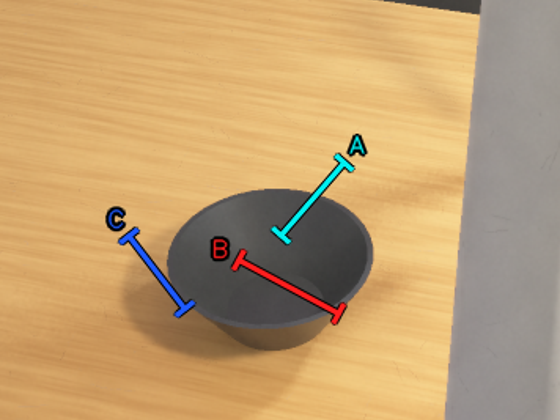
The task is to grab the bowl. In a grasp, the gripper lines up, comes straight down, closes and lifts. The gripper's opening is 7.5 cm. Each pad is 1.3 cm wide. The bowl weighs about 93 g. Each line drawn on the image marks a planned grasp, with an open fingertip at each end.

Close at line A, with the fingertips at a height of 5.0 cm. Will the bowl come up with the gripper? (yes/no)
no
